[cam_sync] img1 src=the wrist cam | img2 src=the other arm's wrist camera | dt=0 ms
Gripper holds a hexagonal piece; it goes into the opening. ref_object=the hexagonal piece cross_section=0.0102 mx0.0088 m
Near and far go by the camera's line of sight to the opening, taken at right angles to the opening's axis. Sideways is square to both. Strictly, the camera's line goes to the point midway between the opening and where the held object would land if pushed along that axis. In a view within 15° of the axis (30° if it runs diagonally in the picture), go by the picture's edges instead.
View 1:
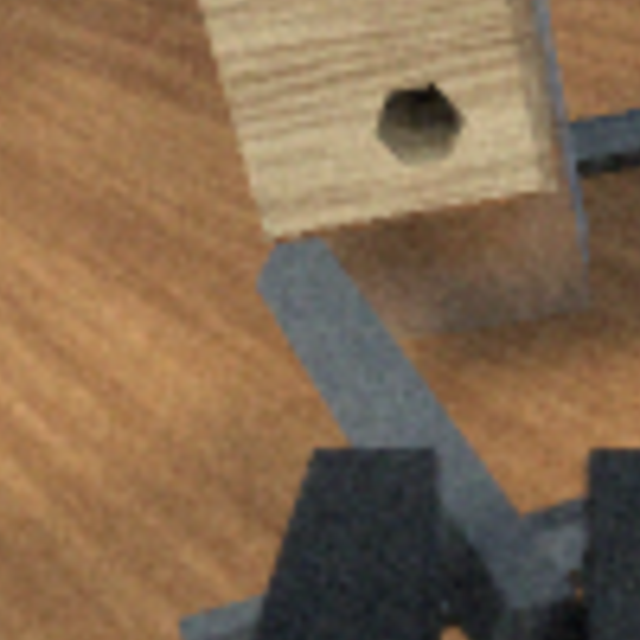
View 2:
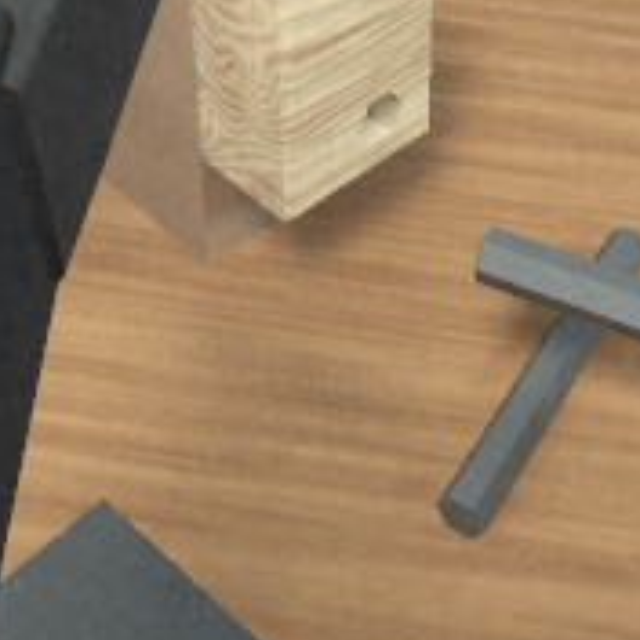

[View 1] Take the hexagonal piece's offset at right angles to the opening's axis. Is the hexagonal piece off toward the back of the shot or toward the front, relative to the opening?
Toward the back
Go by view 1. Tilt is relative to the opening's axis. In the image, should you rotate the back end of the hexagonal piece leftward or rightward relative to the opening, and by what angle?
Leftward, 19°
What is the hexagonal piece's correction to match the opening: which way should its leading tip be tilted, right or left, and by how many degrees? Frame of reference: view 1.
Right, 19 degrees
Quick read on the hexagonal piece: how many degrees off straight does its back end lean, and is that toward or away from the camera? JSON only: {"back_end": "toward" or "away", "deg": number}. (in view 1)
{"back_end": "toward", "deg": 6}
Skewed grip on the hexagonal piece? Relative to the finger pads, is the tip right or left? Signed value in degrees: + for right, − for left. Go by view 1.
-20
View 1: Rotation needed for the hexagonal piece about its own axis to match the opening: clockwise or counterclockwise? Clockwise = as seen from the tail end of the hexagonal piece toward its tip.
counterclockwise
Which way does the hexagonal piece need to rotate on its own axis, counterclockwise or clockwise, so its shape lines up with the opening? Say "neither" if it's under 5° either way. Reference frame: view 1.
counterclockwise
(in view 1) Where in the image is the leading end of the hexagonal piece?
(300,277)
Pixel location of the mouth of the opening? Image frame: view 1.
(419,126)
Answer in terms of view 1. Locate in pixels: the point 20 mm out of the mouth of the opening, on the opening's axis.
(412,186)
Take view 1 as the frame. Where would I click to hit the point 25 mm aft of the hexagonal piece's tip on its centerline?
(361,371)
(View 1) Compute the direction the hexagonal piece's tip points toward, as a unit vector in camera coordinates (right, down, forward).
[-0.34, -0.47, 0.81]
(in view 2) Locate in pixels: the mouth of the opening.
(380,118)
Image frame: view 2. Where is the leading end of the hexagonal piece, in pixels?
(483,253)
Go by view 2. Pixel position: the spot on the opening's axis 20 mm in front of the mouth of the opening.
(453,167)
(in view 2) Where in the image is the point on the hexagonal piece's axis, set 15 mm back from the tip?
(562,281)
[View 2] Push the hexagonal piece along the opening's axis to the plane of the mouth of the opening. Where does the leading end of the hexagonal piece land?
(336,148)
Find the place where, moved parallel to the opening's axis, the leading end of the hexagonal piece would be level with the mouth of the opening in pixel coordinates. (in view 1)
(330,147)
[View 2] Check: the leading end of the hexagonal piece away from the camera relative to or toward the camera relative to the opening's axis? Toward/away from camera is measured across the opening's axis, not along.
toward
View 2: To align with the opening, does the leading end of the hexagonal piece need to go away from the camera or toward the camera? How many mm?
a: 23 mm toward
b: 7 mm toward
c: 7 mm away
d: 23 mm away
c
